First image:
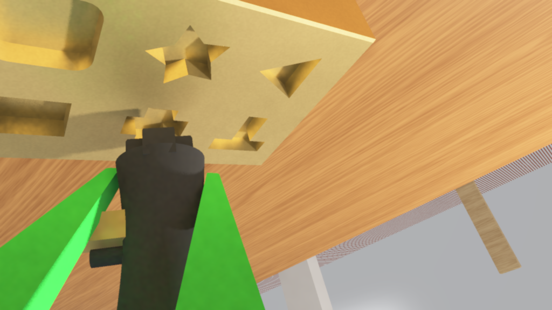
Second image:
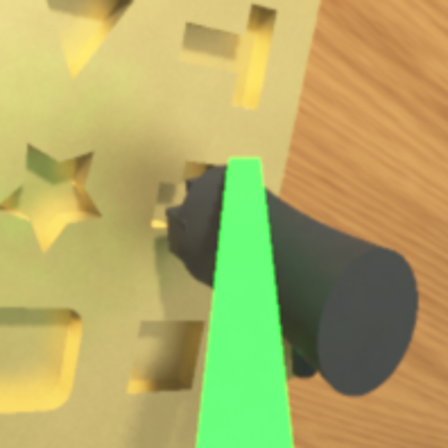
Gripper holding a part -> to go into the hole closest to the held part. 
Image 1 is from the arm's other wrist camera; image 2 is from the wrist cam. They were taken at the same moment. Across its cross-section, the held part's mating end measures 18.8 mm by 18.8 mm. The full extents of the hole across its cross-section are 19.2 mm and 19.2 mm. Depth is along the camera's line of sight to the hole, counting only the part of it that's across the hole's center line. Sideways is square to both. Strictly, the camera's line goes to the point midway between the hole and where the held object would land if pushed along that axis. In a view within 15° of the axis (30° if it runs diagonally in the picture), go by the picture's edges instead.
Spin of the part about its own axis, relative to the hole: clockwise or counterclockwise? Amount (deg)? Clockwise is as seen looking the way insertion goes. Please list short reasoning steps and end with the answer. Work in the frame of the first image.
Across its leading end, its midline runs from [129, 147] to [190, 143]
Matched to the hole, that would run from [129, 141] to [188, 148]
So it's rolled about 20° counterclockwise
Answer: counterclockwise, 20°
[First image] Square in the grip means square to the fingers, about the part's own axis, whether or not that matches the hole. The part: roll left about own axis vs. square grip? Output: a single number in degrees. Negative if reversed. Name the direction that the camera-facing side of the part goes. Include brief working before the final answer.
Across its leading end, its midline runs from [129, 147] to [190, 143]
Square in the fingers, that would run from [129, 148] to [190, 141]
So it's rolled about 4° right
Answer: -4
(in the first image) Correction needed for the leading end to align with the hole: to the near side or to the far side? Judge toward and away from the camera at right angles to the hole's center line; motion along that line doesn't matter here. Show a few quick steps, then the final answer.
The first image: leading end at [160, 145], hole at [154, 127]
The second image: leading end at [206, 216], hole at [195, 208]
Let g be the gap along the axis, d the offset away from the first image's camera, and s the offset to the right in the first image
s ≈ 0.8 mm
In the first image it looks 5.5 mm out along the axis: 0.82 g + 0.57 d = 5.5
In the second image it looks 0.6 mm across the axis (down is positive): -0.61 d - 0.8 s = 0.6
Solving: g = 8.1 mm, d = -2.0 mm
Answer: far side
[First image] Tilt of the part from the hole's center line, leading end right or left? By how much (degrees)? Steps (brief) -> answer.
Leading end at [160, 145]
30 mm back along its center line: [166, 238]
If it were straight, that would be at [175, 238]
The difference has a component of 9.0 px left
At about 3.9 px/mm, that's 9.0 / 3.9 = 2.3 mm
Its tail end leans asin(2.3 / 30) = 4° that way, so its leading end points right
Answer: right, 4°
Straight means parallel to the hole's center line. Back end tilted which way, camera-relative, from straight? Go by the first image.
Toward the camera.
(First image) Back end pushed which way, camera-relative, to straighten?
Away from the camera.
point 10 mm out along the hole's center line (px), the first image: [159, 154]
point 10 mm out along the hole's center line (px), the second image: [221, 220]
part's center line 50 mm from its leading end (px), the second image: [367, 323]
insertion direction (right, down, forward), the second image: [-0.55, -0.24, 0.80]
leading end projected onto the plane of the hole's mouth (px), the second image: [186, 207]
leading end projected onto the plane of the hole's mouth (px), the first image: [156, 123]
